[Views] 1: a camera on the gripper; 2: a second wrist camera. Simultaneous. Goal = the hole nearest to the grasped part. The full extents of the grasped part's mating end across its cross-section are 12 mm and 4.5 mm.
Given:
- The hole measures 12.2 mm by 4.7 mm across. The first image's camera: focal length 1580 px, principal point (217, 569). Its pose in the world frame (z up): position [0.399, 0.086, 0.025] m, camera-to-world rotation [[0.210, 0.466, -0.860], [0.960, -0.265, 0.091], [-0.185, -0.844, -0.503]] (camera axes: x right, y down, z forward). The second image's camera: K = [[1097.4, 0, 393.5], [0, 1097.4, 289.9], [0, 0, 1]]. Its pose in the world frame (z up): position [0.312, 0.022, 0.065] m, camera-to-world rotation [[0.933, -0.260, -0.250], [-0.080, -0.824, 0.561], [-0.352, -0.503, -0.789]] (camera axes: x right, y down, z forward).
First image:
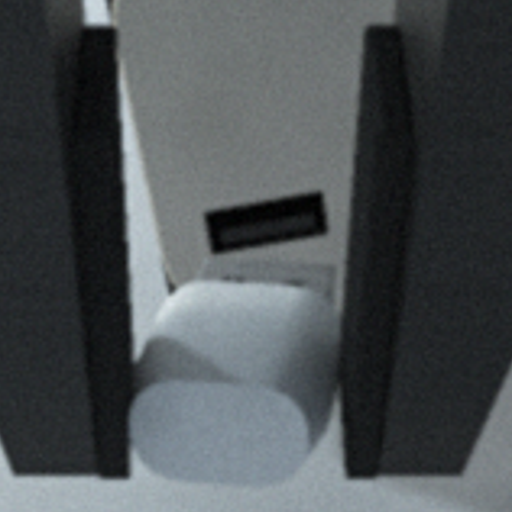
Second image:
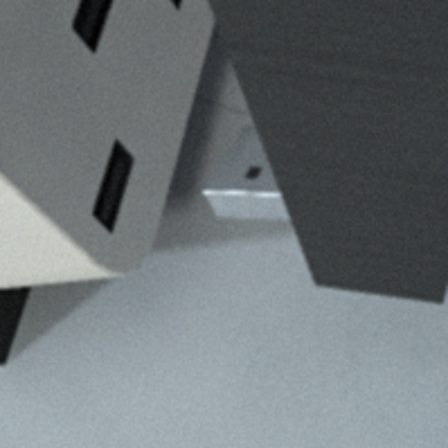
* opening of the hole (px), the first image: (266, 223)
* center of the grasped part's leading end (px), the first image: (270, 282)
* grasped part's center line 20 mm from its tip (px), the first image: (237, 377)
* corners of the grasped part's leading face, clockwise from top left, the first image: (205, 256), (336, 263), (334, 309), (205, 301)
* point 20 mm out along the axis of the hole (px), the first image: (272, 294)
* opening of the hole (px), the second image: (113, 185)
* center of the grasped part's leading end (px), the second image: (230, 170)
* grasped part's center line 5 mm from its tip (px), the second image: (264, 171)
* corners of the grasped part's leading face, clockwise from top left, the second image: (243, 123), (256, 150), (216, 218), (201, 191)
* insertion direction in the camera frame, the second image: [-0.93, 0.08, 0.36]
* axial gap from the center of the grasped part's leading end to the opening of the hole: 17.2 mm
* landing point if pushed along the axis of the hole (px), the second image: (113, 186)
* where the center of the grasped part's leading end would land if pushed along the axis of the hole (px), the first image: (265, 222)

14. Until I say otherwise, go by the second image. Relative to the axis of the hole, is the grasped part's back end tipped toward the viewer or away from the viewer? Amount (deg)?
6° toward

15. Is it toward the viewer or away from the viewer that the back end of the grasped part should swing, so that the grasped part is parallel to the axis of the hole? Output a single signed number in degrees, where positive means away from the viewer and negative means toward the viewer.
6

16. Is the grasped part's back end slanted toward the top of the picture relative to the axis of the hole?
no

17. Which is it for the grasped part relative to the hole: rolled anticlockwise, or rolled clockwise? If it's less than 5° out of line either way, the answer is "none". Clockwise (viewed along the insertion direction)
clockwise

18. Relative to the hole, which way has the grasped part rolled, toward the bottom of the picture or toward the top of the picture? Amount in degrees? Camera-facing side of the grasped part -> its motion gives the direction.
11° up
